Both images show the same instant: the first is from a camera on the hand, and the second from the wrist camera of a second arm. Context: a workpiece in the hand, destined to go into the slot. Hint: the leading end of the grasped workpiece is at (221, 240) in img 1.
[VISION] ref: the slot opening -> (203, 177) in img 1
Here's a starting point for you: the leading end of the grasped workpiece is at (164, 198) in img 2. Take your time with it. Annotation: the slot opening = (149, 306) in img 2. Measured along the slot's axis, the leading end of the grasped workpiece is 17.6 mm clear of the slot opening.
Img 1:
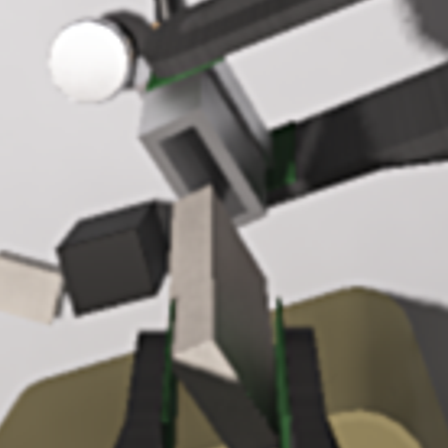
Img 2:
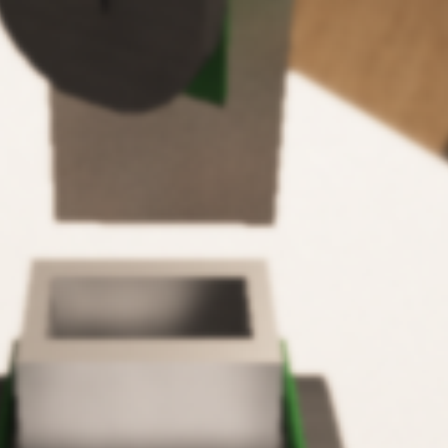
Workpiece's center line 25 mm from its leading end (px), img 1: (226, 396)
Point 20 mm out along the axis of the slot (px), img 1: (200, 270)
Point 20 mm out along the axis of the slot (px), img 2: (149, 143)
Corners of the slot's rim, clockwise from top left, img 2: (51, 276), (246, 276), (254, 338), (44, 338)
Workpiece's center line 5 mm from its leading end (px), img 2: (165, 154)
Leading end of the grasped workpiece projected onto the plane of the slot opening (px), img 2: (163, 344)
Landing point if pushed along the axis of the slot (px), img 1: (221, 161)
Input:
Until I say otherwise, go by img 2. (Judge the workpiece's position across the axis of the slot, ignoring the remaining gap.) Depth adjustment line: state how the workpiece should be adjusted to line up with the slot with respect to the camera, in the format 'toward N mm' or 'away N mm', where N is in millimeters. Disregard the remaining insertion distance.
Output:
away 4 mm
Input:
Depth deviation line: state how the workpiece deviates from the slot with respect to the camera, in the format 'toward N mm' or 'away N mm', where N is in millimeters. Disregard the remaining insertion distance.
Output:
toward 4 mm
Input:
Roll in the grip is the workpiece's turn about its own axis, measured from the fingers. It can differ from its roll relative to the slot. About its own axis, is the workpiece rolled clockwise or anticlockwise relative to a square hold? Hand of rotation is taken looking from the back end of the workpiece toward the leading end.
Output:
Anticlockwise
